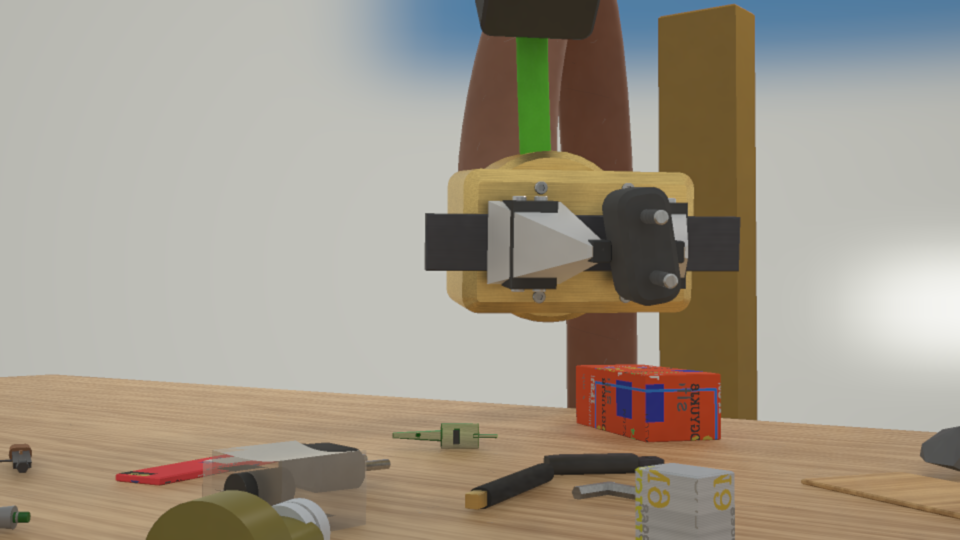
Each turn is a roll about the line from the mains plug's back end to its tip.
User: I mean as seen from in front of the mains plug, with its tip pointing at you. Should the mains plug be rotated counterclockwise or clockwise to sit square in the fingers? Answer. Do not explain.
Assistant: Clockwise
